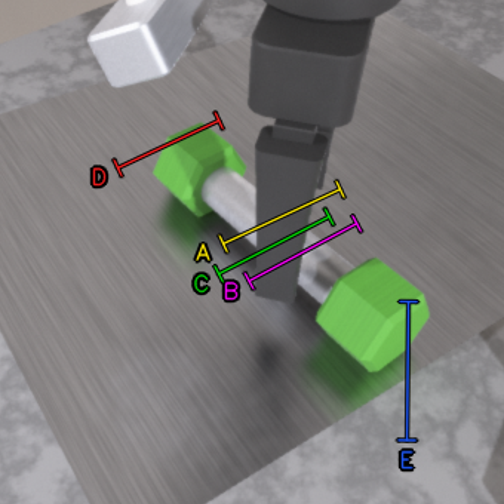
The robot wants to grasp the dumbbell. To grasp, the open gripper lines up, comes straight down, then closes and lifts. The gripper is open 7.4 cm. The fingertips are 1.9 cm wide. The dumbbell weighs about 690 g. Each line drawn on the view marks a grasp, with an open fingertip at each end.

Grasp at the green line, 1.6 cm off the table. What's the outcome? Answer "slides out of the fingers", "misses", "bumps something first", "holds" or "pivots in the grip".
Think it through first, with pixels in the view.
Open fingertips: (218, 273) and (329, 216)
Way in: clear.
The fingers overlap it by 1.6 cm from their tips.
Width at the pads: 2.4 cm
Once gripped, the pads press on it head-on.
Weight: about 690 g
Center of mass: (277, 235), 0.2 cm horizontally from the middle of where it's gripped
The pads can hold that.
Answer: holds
